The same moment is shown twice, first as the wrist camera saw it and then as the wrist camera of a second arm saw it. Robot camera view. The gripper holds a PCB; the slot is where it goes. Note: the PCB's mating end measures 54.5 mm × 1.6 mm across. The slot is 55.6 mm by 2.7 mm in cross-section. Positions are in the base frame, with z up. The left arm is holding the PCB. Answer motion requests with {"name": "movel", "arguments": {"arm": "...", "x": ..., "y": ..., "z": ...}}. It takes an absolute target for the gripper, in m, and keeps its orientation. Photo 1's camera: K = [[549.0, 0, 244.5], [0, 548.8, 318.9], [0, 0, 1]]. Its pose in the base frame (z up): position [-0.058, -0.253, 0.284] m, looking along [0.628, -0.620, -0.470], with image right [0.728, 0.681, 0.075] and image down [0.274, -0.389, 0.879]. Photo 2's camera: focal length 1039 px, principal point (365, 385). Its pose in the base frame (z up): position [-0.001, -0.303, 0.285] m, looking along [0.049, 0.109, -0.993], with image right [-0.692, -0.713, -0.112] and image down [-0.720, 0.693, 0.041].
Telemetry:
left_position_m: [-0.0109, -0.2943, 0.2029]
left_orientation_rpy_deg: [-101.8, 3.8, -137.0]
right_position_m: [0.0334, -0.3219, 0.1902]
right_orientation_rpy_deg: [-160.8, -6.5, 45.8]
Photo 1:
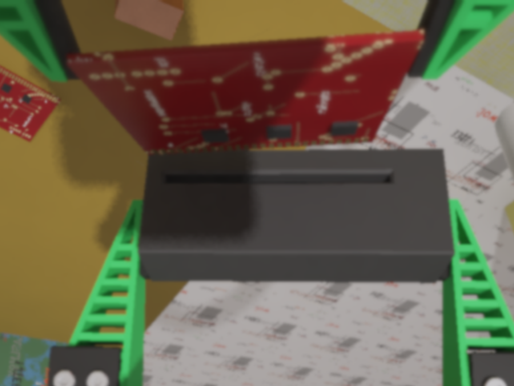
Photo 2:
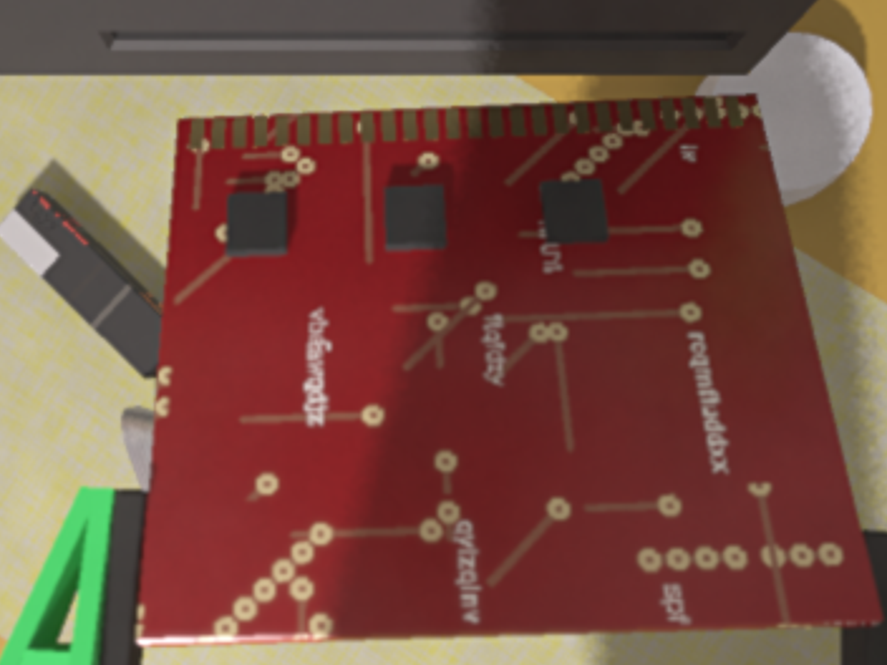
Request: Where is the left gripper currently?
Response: [-0.0109, -0.2943, 0.2029]

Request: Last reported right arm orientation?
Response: [-160.8, -6.5, 45.8]

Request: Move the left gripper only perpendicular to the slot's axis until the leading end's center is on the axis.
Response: {"name": "movel", "arguments": {"arm": "left", "x": -0.0078, "y": -0.2922, "z": 0.2093}}
